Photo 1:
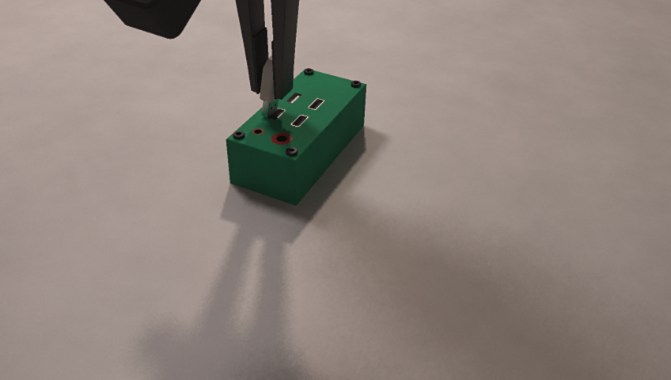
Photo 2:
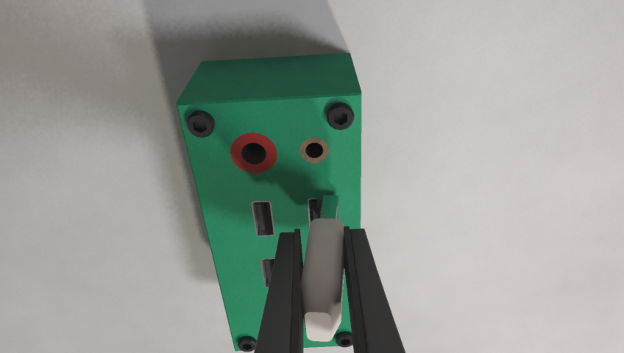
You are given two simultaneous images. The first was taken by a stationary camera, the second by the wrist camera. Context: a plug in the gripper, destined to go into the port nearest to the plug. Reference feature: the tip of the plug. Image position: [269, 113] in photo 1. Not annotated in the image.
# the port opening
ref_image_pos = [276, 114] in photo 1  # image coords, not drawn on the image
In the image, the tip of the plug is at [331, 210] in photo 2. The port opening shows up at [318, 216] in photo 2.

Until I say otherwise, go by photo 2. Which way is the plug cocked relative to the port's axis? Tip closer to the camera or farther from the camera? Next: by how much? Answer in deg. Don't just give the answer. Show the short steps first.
If it were straight, the plug would be seen about 37° from end-on
It's seen about 42° from end-on
Its back end leans 42 - 37 = 5° farther from the camera, so its tip points closer to the camera
Answer: 5° closer
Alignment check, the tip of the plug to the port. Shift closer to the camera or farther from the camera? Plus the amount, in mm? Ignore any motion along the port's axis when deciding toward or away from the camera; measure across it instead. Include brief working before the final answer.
Photo 2: tip at [331, 210], port at [318, 216]
Photo 1: tip at [269, 113], port at [276, 114]
Let g be the gap along the axis, d the offset away from photo 2's camera, and s the offset to the right in photo 2
s ≈ 3.9 mm
In photo 2 it looks -1.4 mm out along the axis: 0.62 g + 0.79 d - 0.02 s = -1.4
In photo 1 it looks 0.7 mm out along the axis: 0.85 g + 0.46 d + 0.27 s = 0.7
Solving: g = 0.9 mm, d = -2.3 mm
Answer: 2.3 mm farther
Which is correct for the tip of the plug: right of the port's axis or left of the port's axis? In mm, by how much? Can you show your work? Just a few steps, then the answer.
Tip at [331, 210], port at [318, 216]
Gap along the axis ≈ 0.8 mm
Pushed straight in, it lands at [331, 209]
Its miss has a component of 13.5 px right
Scale that way ≈ 3.43 px/mm
Offset = 13.5 / 3.43 = 3.9 mm
Answer: 3.9 mm right
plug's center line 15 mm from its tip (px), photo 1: [271, 92]
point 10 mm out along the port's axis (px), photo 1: [276, 100]
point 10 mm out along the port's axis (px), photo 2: [319, 238]
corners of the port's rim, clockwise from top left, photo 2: [308, 199], [325, 198], [327, 232], [310, 232]
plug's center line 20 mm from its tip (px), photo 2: [325, 263]
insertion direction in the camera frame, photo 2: [-0.02, -0.54, 0.84]
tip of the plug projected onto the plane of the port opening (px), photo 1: [269, 114]
